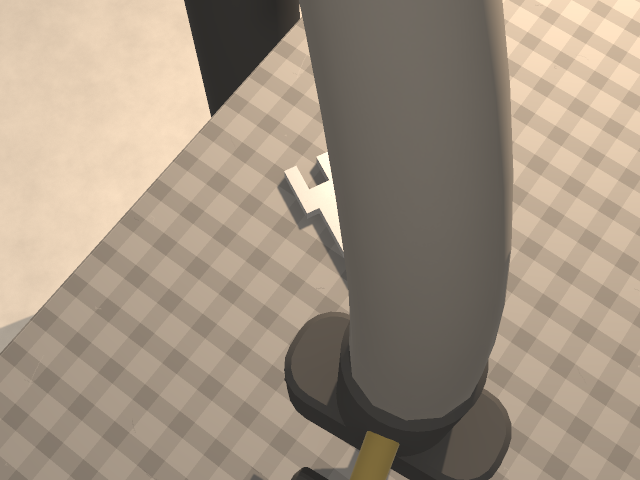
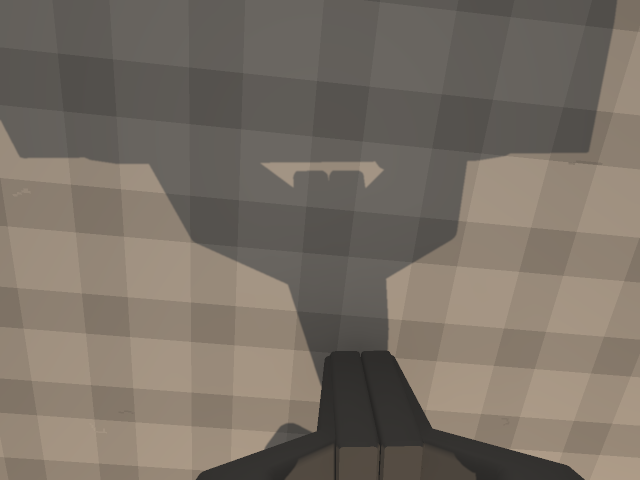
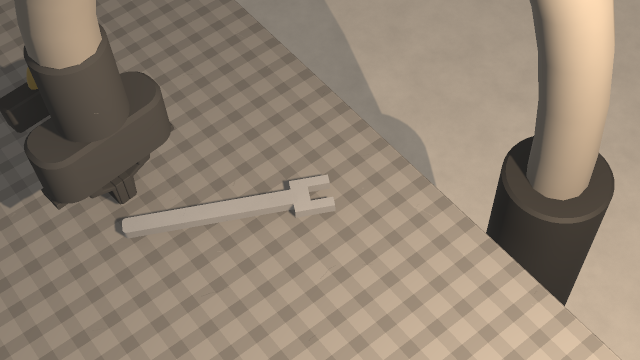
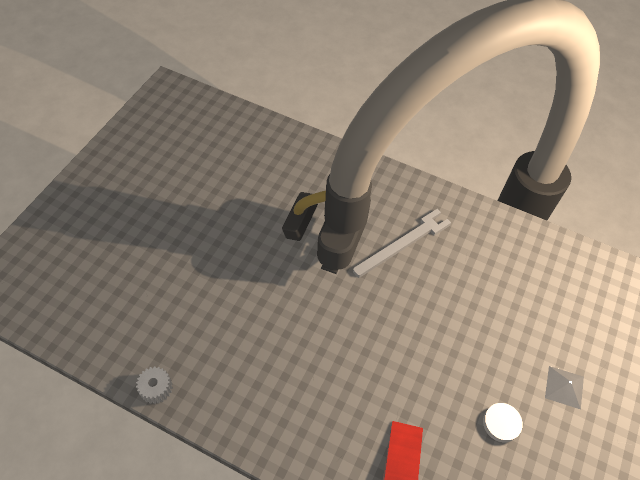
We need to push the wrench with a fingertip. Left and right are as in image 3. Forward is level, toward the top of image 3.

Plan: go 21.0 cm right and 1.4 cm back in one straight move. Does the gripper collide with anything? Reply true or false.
true
